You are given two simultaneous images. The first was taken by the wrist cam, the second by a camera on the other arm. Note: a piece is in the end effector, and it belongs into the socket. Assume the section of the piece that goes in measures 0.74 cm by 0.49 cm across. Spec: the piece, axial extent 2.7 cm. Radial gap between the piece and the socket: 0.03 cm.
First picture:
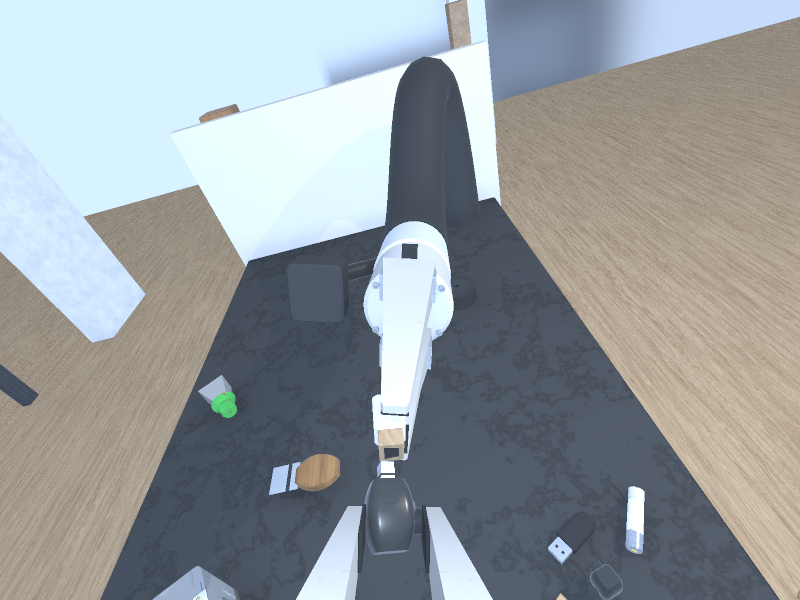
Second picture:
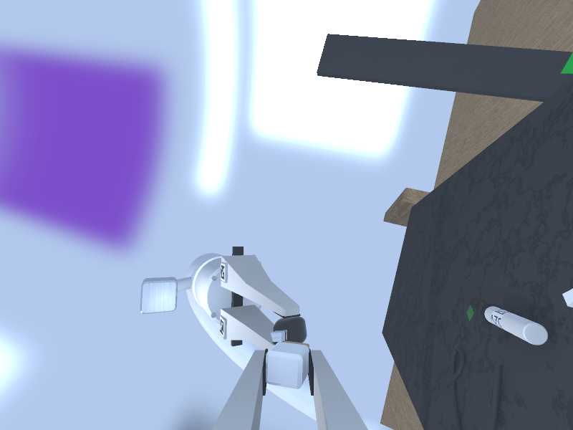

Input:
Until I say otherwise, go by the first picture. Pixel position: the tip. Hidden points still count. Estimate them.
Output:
(385, 463)

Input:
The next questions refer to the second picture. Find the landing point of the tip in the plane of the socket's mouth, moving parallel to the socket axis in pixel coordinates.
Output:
(269, 342)

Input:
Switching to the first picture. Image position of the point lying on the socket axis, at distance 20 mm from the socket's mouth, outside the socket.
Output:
(396, 505)

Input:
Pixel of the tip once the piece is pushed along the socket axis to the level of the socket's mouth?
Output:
(383, 435)

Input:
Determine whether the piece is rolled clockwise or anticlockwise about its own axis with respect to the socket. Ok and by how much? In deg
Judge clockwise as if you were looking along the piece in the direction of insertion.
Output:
11 deg clockwise

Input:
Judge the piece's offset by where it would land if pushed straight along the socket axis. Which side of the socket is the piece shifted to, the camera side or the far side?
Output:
The camera side, 13.9 mm.

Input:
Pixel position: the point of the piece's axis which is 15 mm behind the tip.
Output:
(388, 510)

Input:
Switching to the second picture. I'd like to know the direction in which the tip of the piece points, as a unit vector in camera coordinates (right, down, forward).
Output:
[-0.49, -0.15, -0.86]

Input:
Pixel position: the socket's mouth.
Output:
(296, 353)

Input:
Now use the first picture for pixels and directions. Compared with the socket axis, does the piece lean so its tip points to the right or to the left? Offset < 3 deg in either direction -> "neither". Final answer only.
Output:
neither

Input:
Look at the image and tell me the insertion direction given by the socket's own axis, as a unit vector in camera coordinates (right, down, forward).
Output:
[-0.10, -0.64, 0.76]

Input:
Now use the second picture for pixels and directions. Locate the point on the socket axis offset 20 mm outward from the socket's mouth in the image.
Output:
(304, 342)

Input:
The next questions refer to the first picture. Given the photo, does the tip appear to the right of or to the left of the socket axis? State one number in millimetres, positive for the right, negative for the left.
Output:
-2.7

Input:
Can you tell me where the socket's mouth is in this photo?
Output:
(391, 452)

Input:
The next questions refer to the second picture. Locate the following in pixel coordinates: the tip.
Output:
(276, 337)

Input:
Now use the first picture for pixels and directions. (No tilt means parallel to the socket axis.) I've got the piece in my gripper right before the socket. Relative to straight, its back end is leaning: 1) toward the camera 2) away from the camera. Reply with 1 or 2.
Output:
2

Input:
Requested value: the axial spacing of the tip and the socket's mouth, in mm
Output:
11.2

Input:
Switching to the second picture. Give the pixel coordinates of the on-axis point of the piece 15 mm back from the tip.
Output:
(289, 331)

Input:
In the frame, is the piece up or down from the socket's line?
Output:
It's up from the line in the frame.

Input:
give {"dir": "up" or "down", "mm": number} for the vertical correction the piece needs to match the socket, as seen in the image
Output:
{"dir": "down", "mm": 3.7}
